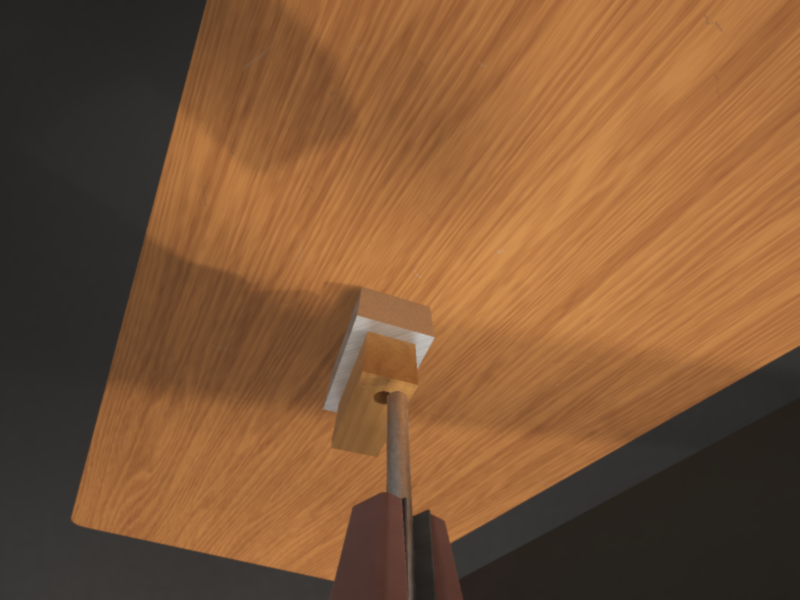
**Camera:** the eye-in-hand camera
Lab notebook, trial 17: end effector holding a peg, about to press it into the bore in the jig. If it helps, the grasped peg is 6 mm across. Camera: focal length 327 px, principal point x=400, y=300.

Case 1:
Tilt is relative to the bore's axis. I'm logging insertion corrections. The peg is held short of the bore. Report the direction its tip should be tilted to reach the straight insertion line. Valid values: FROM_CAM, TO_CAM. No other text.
FROM_CAM
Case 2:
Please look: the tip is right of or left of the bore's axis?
Right
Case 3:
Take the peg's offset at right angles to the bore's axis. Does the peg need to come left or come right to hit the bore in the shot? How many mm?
Left, 4.1 mm
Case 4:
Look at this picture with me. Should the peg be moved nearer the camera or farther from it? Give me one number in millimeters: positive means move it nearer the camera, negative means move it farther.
-8.5 mm
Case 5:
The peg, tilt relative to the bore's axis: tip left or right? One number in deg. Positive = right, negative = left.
-1
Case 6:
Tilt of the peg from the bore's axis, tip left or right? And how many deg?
Left, 1°
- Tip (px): x=397, y=395
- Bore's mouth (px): x=383, y=398
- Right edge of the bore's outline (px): x=393, y=398
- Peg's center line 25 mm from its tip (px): x=398, y=486
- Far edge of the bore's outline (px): x=383, y=404
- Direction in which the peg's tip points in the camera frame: [-0.02, -0.64, 0.76]
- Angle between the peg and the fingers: 6°
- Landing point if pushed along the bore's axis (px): x=397, y=380
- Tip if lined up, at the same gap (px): x=382, y=413
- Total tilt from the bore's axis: 7°
